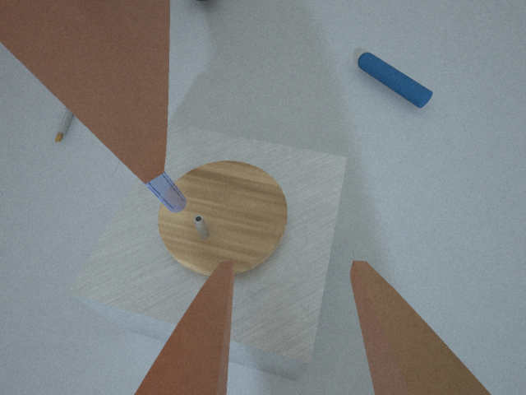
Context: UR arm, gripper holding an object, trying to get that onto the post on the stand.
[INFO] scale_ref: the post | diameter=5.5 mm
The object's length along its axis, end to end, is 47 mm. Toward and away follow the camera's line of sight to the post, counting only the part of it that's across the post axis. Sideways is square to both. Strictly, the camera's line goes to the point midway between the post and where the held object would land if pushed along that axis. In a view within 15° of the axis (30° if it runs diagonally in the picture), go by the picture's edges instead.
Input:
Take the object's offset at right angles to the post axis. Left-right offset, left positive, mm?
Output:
6.0 mm
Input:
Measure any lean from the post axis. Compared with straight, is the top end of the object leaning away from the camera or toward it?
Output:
Toward
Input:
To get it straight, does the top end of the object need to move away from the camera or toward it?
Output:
Away
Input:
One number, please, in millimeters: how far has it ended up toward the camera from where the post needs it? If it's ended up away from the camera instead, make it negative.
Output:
+1.7 mm
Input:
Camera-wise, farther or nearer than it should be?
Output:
Nearer
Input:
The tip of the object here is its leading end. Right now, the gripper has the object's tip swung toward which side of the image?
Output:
Right
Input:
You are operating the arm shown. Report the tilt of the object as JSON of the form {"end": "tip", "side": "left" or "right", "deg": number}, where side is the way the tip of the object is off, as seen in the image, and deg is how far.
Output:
{"end": "tip", "side": "right", "deg": 9}
